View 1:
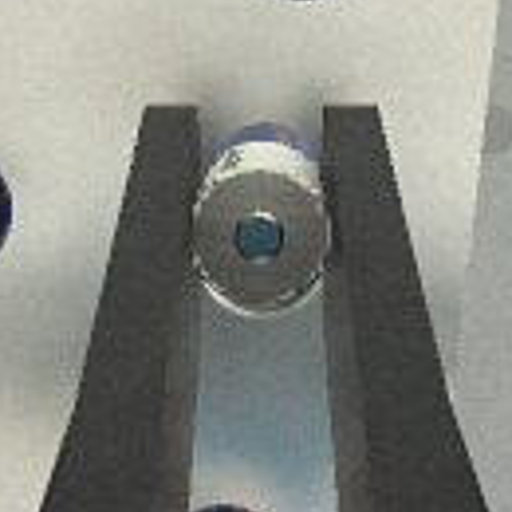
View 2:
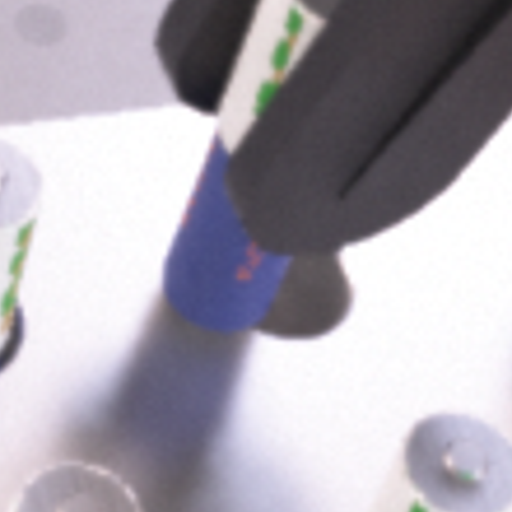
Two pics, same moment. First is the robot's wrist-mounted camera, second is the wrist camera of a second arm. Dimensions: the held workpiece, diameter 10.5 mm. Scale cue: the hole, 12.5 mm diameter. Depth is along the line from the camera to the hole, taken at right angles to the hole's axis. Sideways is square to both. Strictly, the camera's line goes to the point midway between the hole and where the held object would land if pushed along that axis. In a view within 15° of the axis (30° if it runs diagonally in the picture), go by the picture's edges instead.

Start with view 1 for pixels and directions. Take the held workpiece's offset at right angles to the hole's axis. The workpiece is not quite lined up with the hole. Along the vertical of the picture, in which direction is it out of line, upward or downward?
Upward

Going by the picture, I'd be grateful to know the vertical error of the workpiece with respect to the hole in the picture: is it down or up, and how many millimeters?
Up, 7.6 mm

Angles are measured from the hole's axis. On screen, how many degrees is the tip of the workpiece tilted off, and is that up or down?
2°, up
